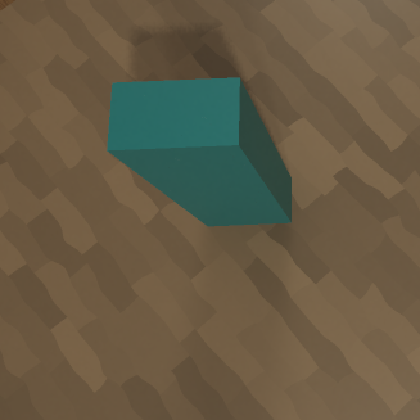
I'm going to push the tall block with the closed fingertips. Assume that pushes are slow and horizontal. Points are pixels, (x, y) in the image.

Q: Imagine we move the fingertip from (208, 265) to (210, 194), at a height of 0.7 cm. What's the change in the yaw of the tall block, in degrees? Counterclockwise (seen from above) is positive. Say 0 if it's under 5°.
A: -47
